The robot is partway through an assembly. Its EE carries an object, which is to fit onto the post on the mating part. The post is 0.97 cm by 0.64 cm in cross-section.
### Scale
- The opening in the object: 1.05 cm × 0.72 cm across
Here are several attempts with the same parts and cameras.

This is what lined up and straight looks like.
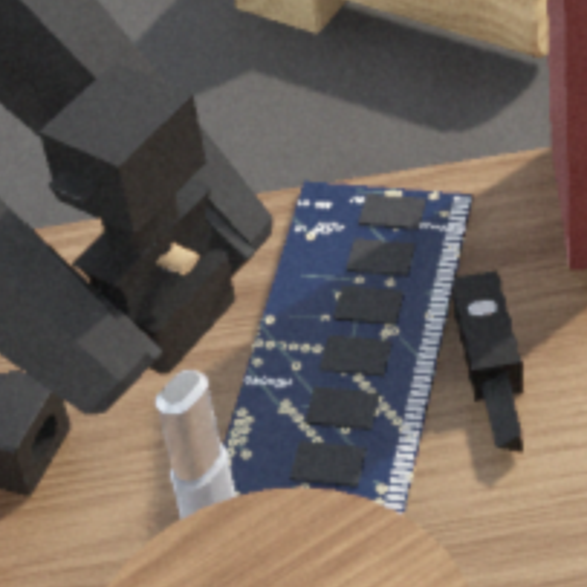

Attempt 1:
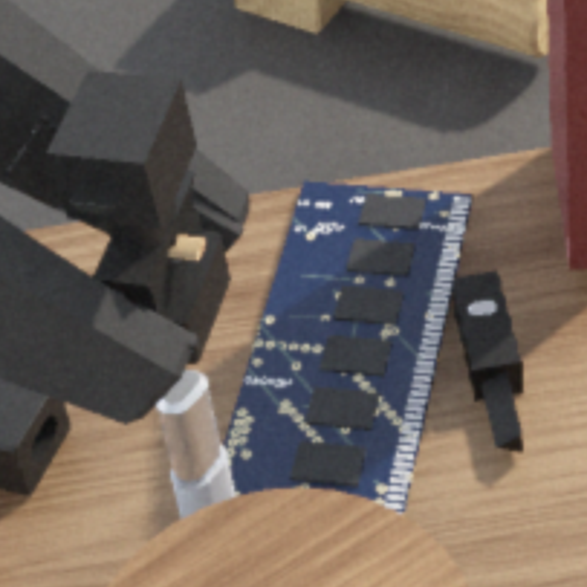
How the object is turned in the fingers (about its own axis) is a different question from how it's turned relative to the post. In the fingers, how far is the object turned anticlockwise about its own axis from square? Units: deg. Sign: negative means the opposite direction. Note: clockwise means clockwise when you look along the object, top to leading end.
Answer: 0
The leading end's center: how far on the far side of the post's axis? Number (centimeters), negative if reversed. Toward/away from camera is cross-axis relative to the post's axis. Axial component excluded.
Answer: 0.10
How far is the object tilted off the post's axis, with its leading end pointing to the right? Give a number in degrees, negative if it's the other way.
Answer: 2
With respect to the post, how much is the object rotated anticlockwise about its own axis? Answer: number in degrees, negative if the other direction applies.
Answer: 20
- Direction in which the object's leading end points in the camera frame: [0.08, 0.70, 0.71]
